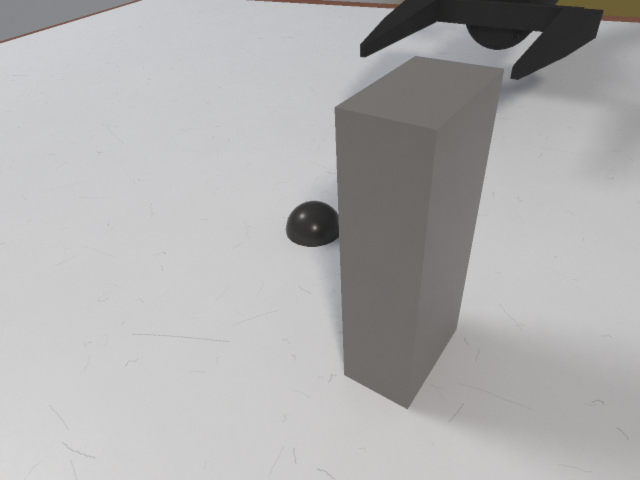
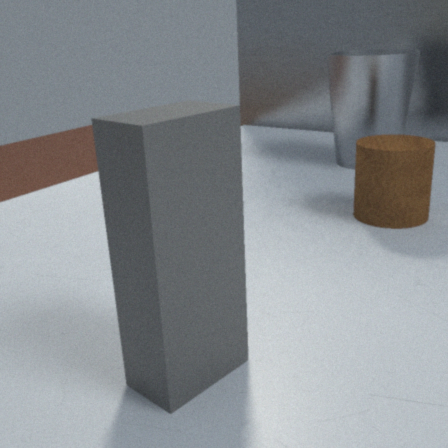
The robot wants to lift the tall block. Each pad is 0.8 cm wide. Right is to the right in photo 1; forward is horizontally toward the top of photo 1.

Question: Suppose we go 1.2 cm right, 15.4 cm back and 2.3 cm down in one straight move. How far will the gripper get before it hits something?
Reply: All the way
